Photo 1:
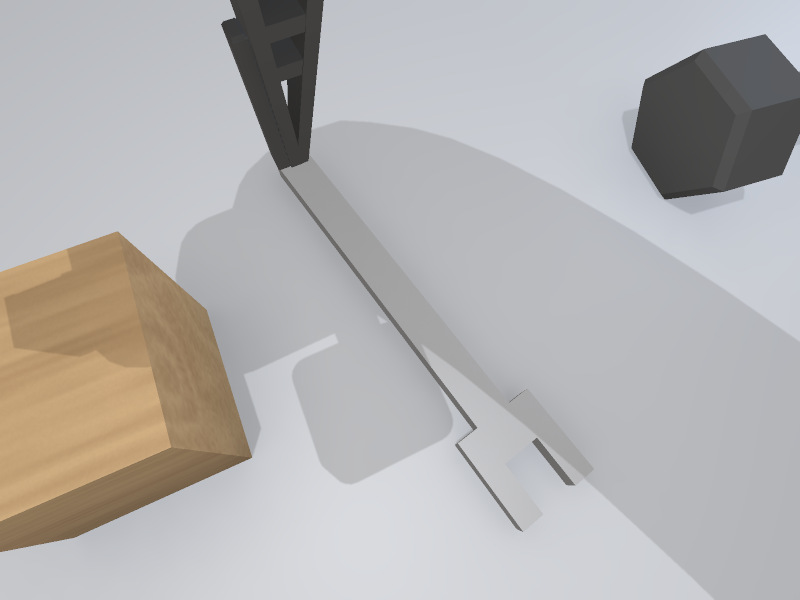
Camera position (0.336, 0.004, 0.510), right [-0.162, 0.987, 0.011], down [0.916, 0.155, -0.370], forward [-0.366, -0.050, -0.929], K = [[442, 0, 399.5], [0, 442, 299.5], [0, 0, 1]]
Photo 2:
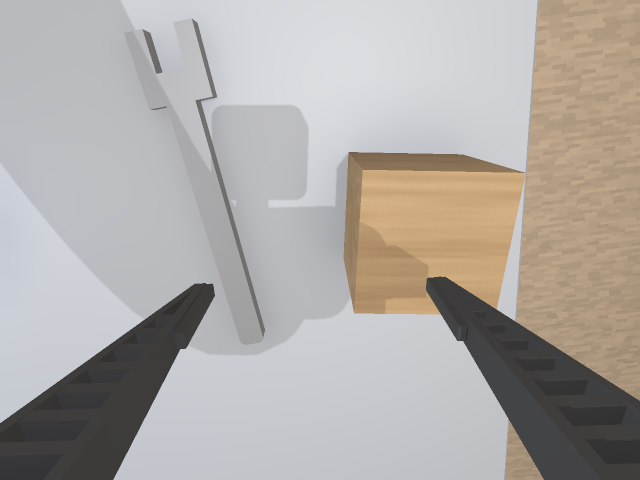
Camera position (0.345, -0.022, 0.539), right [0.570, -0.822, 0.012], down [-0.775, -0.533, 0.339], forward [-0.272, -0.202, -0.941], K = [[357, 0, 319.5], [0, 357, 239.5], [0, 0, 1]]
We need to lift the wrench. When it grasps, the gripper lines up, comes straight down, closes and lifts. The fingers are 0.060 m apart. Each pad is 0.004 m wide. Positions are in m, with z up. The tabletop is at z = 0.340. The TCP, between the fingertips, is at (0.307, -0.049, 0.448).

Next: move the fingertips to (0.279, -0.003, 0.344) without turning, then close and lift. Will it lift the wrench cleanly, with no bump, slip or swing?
Yes.

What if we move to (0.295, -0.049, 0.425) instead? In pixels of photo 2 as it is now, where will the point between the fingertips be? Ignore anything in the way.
(298, 283)

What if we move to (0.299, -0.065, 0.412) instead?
(339, 279)

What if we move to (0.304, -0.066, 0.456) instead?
(365, 339)

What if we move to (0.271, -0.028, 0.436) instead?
(204, 318)
